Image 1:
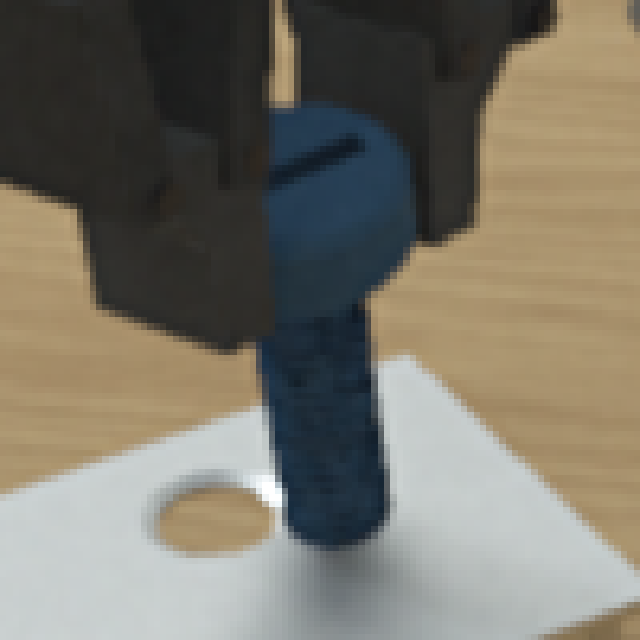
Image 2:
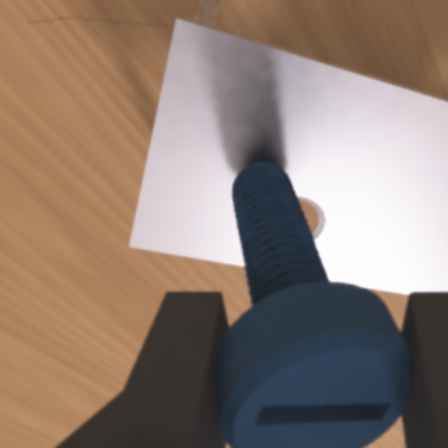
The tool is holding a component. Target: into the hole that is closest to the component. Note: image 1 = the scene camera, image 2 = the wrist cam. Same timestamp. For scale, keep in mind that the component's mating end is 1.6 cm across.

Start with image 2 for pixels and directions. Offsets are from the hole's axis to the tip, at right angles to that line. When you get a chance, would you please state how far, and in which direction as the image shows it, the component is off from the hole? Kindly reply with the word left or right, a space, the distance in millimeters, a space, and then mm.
left 7.2 mm
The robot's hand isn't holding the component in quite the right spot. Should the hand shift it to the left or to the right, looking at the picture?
It should shift it to the right.
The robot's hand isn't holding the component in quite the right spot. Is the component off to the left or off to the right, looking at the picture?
It's off to the left.
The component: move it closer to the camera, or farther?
Farther
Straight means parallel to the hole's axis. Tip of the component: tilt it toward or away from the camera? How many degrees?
Toward, 6°
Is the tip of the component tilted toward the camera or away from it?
away
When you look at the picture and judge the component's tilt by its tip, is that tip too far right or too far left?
The tip is too far left.
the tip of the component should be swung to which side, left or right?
right
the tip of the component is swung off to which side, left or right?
left
